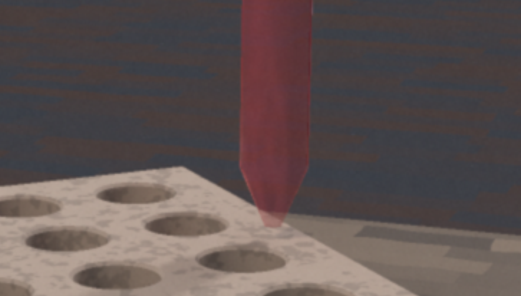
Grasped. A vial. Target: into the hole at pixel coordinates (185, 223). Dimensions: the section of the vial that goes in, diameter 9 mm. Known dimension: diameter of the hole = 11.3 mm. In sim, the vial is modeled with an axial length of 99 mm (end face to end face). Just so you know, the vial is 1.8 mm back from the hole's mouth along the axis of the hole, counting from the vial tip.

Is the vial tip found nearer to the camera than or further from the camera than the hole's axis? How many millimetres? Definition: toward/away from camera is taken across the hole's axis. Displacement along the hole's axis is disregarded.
Nearer, 6.4 mm
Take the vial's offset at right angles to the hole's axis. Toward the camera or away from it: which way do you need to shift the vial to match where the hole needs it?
Away
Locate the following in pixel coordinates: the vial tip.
(272, 225)
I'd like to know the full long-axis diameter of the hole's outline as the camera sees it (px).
82 px
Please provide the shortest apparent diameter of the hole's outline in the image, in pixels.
23 px
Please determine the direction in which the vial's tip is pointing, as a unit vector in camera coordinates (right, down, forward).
[0.02, 0.96, 0.27]
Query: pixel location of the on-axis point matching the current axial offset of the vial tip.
(185, 211)
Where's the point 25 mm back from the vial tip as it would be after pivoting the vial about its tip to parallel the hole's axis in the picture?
(276, 40)
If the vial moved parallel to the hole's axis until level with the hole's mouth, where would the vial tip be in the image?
(272, 238)
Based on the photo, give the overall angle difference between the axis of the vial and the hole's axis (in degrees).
0.0 deg
